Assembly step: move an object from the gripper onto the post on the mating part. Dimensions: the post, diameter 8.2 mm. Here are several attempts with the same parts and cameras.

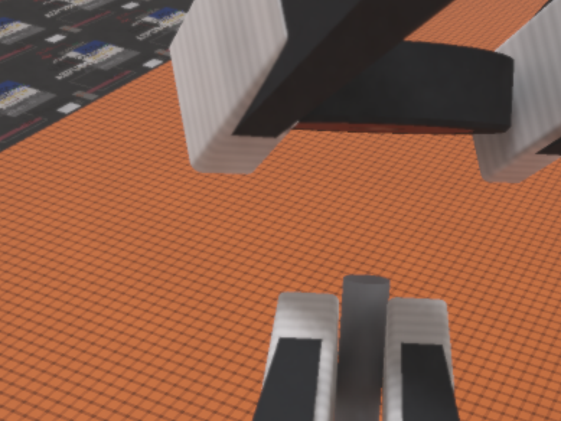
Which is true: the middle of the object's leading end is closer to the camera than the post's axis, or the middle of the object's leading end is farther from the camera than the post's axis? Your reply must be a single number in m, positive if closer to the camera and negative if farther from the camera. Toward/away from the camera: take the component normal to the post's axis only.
-0.0014

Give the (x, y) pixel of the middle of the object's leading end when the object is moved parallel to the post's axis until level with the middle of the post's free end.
[366, 277]

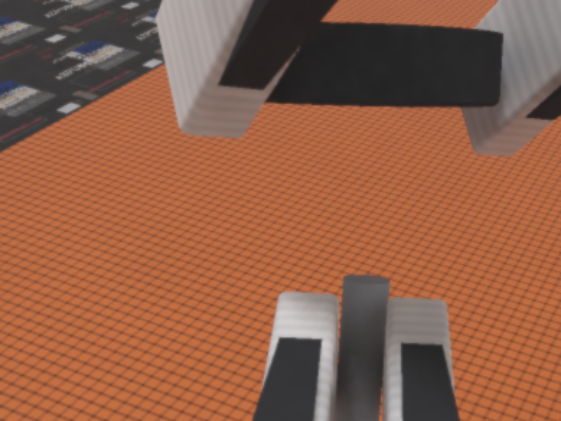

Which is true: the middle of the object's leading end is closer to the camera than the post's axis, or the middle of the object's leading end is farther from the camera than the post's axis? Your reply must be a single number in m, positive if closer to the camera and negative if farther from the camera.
-0.0034

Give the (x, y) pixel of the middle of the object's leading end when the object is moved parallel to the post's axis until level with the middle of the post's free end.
[355, 274]

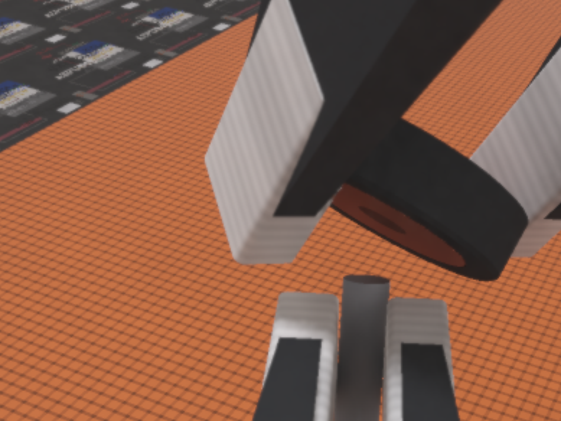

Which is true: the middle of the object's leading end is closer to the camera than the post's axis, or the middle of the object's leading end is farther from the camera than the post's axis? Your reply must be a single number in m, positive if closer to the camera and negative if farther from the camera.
0.0003

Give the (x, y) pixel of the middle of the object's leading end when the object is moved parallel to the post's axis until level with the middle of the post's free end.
[377, 280]

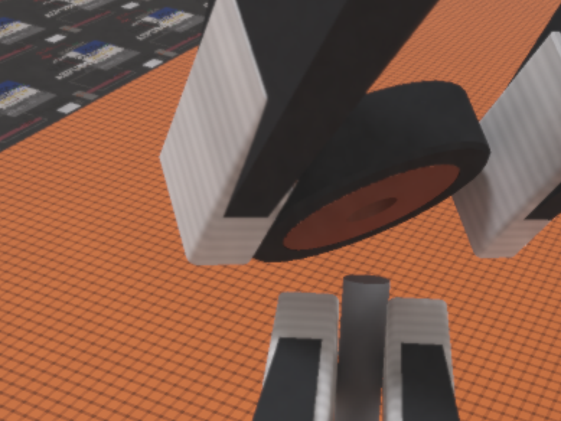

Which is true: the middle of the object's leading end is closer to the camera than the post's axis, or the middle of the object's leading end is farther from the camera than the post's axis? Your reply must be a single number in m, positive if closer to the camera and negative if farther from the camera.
0.0001

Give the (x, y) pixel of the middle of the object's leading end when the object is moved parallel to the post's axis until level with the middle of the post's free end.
[367, 279]

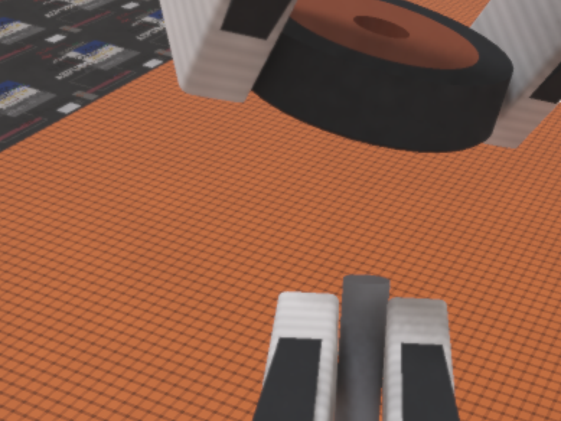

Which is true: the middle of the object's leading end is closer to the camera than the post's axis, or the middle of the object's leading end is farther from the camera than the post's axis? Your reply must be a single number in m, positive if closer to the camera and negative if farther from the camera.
-0.0039

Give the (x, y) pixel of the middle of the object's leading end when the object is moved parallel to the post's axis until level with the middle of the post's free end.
[353, 273]
